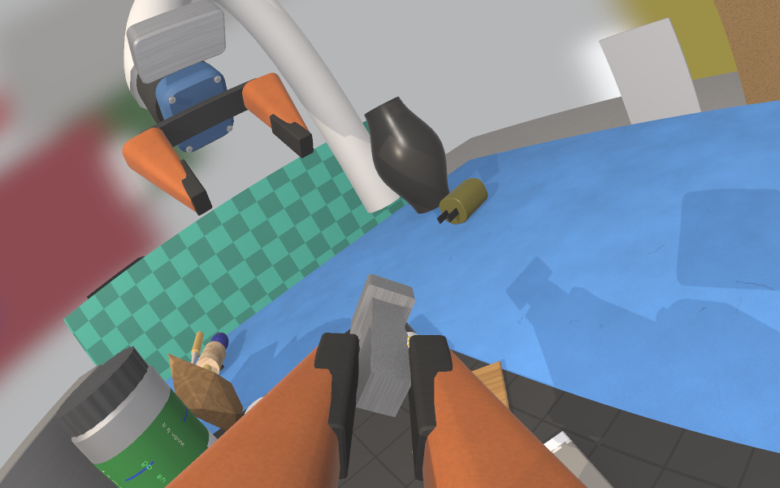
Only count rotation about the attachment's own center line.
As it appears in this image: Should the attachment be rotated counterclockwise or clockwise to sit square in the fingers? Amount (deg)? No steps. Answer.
Counterclockwise, 19°
